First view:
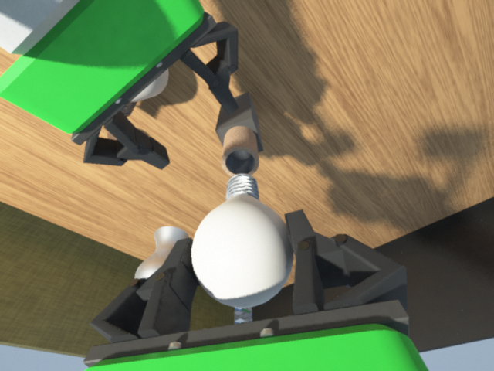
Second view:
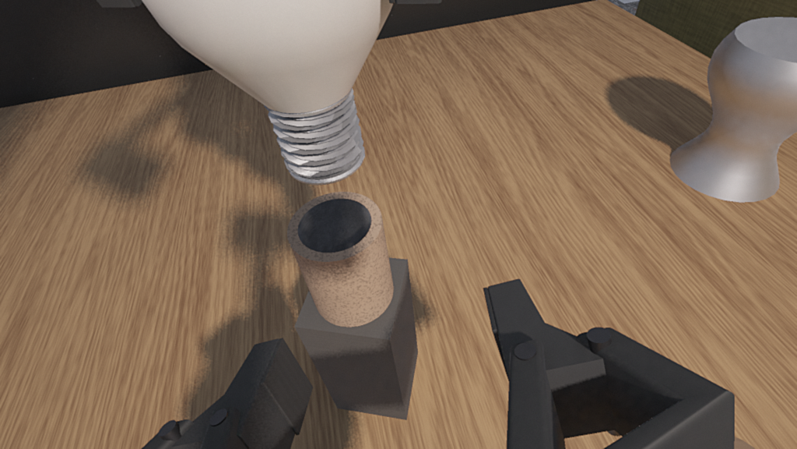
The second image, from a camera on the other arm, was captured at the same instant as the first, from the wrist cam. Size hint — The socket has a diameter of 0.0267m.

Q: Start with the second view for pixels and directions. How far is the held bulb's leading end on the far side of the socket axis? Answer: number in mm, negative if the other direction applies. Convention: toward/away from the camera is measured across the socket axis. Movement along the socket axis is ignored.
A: +5.1
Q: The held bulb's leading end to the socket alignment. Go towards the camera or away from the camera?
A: towards
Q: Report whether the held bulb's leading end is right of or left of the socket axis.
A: right
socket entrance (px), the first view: [240, 163]
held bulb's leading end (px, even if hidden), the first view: [242, 185]
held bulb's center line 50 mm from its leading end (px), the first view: [242, 235]
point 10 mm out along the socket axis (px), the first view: [240, 169]
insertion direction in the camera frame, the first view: [-0.03, -0.61, 0.79]
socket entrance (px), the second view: [334, 224]
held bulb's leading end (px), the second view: [326, 161]
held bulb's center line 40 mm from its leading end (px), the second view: [293, 38]
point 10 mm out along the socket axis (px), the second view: [328, 204]
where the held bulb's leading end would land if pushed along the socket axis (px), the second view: [340, 212]
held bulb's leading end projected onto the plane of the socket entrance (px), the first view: [242, 168]
